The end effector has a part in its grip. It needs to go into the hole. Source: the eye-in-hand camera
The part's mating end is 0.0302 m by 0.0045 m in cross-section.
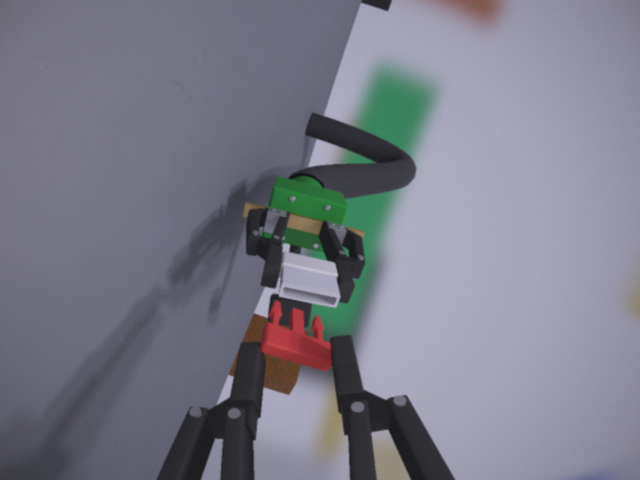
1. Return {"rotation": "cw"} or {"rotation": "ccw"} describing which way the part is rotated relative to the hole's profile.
{"rotation": "cw"}

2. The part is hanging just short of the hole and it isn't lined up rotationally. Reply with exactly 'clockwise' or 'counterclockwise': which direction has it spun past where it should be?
clockwise

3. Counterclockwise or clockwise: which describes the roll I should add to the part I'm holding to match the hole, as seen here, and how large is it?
Counterclockwise, 10.9°.

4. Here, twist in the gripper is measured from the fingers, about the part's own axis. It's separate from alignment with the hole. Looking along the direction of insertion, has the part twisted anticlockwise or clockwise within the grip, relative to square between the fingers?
clockwise

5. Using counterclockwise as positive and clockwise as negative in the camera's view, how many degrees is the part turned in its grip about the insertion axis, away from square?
-30.4°

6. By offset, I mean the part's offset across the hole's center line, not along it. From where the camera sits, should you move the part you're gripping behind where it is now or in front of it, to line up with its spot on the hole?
In front

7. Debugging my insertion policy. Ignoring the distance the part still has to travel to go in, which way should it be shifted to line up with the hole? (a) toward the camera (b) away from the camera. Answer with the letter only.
a

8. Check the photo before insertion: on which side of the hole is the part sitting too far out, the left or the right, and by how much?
The left, 7.7 mm

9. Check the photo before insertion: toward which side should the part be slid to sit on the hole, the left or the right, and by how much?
The right, 7.7 mm
